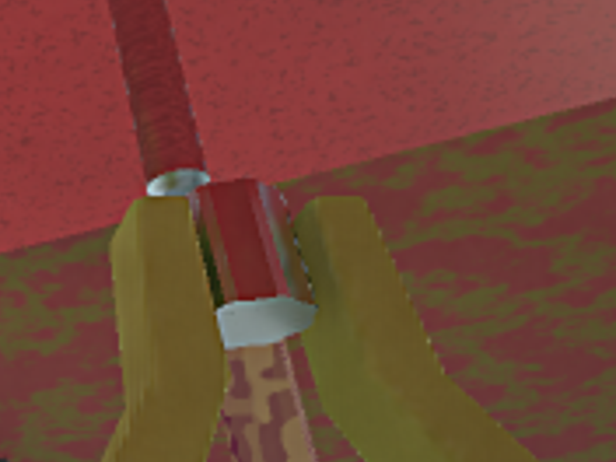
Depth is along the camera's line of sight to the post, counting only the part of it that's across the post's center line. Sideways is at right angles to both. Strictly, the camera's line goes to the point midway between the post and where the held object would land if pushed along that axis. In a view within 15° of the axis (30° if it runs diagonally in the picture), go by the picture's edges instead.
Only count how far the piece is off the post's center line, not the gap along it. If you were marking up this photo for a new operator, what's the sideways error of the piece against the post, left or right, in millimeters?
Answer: Right, 4.4 mm
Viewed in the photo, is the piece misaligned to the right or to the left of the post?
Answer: Right
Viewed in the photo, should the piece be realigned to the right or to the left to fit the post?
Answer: Left
